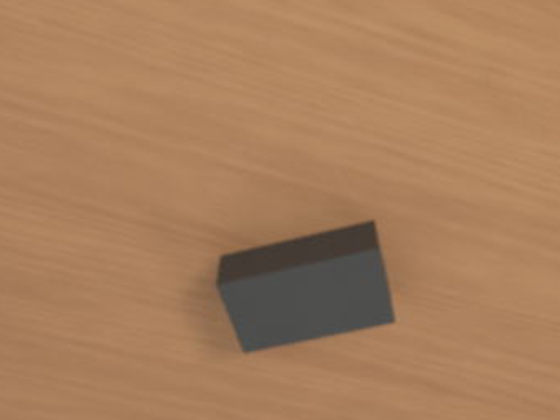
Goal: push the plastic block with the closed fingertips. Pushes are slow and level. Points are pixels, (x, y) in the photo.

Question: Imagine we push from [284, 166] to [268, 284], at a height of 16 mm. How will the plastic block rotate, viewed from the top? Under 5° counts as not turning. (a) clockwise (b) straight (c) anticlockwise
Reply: c
